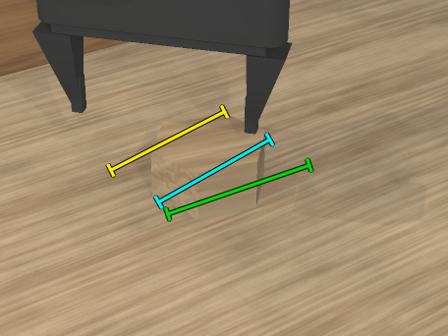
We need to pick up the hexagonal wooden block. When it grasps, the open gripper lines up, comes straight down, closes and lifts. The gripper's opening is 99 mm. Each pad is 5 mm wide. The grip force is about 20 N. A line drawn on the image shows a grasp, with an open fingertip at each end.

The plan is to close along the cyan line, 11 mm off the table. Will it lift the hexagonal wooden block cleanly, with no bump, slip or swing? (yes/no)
yes
